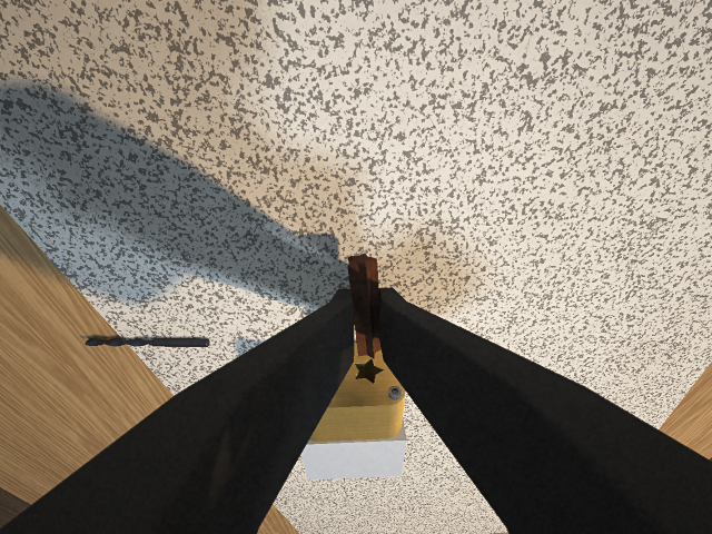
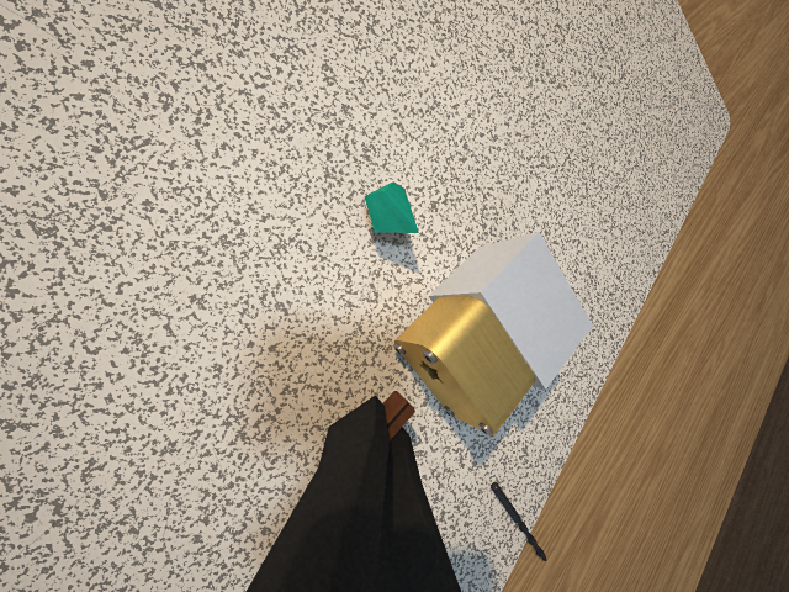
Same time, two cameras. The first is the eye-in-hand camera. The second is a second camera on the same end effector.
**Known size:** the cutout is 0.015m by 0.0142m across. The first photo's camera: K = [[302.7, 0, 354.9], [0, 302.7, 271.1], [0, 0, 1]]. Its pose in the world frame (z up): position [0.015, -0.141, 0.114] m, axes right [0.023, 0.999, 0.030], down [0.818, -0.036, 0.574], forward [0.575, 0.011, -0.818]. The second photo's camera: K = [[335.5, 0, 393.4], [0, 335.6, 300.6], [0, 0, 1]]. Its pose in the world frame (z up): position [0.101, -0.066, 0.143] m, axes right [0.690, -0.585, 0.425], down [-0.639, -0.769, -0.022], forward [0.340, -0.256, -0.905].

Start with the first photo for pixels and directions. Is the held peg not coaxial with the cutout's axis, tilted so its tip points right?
yes
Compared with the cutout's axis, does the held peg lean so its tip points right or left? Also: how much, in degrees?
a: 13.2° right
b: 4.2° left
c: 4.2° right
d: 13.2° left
c
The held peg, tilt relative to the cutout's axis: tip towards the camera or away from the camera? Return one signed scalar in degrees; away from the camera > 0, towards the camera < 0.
-5.6
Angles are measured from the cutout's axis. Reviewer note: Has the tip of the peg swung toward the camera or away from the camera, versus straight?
The tip has swung 5.6° toward the camera.
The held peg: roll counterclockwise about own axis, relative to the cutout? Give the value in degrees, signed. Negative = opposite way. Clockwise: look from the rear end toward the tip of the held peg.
-1.5
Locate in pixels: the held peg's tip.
x=369, y=350
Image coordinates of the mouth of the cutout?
x=367, y=370
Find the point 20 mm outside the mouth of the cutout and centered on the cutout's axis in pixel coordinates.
x=367, y=342
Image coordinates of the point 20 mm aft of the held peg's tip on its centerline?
x=366, y=316
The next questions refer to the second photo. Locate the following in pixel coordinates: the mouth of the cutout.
x=430, y=371
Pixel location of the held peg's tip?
x=405, y=399
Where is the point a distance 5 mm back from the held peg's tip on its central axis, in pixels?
x=396, y=408
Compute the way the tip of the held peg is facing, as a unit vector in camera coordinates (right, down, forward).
[0.69, -0.69, 0.23]
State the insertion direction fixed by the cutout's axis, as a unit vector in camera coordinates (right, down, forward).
[0.69, -0.64, 0.34]
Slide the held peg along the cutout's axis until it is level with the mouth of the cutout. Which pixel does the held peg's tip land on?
x=431, y=371
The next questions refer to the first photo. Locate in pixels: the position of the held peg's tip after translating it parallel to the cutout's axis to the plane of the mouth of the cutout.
x=369, y=372
